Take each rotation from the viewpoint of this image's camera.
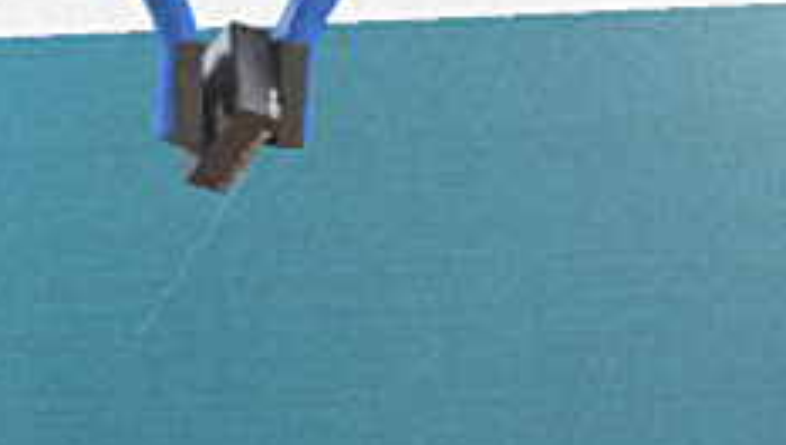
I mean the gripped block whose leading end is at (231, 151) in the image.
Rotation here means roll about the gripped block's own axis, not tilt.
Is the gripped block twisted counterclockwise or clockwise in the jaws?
Clockwise
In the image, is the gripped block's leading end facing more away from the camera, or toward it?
Toward
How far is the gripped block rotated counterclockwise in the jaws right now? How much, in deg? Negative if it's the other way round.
-20
